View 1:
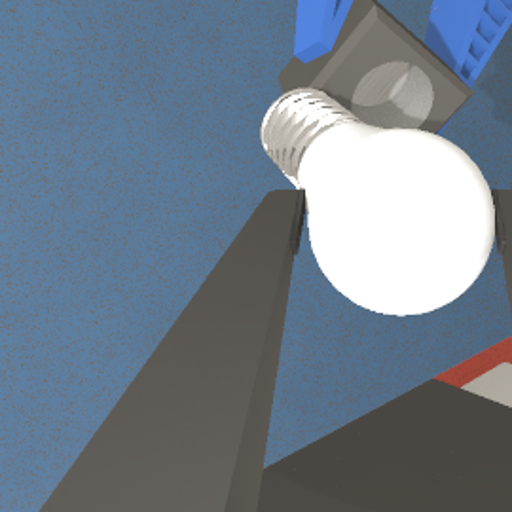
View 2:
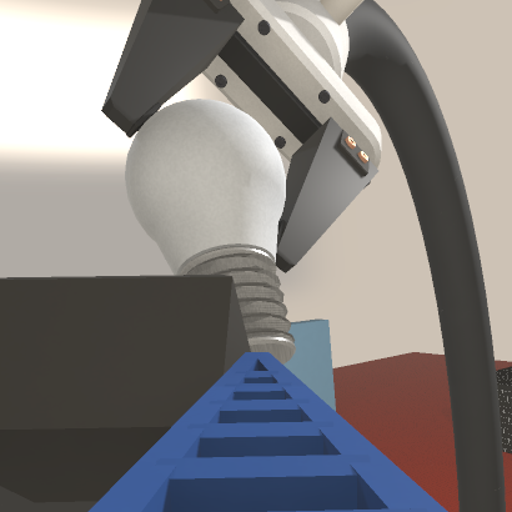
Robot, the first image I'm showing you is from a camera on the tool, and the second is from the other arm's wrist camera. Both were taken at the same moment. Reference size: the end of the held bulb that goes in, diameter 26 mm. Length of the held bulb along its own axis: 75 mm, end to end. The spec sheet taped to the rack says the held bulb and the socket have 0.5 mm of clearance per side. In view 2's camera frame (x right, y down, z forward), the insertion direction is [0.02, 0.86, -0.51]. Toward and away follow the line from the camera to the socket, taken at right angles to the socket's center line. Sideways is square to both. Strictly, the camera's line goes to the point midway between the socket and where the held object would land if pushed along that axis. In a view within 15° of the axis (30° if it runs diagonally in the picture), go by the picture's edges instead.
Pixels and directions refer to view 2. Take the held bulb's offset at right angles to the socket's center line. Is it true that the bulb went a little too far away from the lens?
Yes

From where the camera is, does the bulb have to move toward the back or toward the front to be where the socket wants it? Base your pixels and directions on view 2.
front

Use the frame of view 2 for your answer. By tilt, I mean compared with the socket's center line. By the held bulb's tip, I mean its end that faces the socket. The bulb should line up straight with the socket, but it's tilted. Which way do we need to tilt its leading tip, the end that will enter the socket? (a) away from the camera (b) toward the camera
b

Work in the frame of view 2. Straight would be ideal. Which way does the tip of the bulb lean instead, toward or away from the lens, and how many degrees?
Away from the lens, 7.5°

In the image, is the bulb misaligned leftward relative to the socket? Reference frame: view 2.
No

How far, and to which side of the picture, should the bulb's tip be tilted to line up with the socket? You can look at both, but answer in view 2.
16.0° to the left

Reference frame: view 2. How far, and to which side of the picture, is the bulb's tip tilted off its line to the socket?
16.0° to the right
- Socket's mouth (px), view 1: [393, 102]
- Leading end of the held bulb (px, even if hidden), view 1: [299, 126]
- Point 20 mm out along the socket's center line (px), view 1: [412, 132]
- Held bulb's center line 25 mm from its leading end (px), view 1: [340, 165]
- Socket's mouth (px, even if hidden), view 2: [129, 327]
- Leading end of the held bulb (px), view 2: [247, 363]
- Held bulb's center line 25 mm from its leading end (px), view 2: [228, 275]
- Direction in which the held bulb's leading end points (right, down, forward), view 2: [0.25, 0.92, -0.31]
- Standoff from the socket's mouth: 3.7 mm
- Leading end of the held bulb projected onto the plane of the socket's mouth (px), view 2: [246, 376]
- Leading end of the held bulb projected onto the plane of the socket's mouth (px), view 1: [297, 121]

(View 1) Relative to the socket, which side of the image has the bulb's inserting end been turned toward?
Left

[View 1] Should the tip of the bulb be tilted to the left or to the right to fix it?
The tip should be tilted to the right.

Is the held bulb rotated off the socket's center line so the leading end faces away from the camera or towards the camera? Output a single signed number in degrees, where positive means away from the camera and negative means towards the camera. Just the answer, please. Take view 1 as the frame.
-7.3

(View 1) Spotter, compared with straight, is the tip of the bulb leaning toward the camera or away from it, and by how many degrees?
Toward the camera, 7.3°
